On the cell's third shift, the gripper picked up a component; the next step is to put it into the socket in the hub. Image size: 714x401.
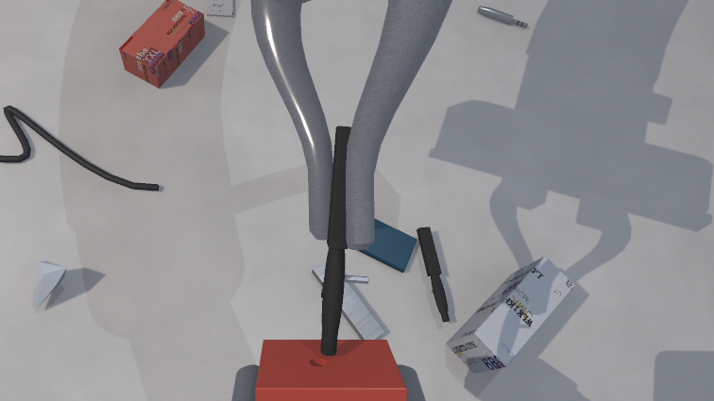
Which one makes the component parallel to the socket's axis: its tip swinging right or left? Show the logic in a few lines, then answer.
Tip at [328, 352]
50 mm back along its center line: [343, 158]
If it were straight, that would be at [329, 158]
The difference has a component of 14.5 px right
At about 4.05 px/mm, that's 14.5 / 4.05 = 3.6 mm
Its rear end leans asin(3.6 / 50) = 4° that way, so its tip points left
Final answer: right
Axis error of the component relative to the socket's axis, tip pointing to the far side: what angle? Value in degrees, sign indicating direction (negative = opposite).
-4
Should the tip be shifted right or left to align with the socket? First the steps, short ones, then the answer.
Tip at [328, 352], socket at [318, 362]
Gap along the axis ≈ 1.6 mm
Pushed straight in, it lands at [328, 358]
Its miss has a component of 9.7 px right
Scale that way ≈ 3.92 px/mm
Offset = 9.7 / 3.92 = 2.5 mm
Final answer: left
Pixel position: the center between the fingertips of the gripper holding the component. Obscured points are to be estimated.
[340, 242]
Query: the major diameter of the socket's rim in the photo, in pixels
19 px
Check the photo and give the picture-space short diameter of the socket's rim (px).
9 px
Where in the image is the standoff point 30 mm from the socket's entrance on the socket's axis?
[319, 247]
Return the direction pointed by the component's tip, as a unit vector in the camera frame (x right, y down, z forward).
[-0.07, 0.99, 0.07]
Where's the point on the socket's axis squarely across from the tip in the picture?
[318, 356]
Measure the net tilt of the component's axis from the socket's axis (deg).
5°
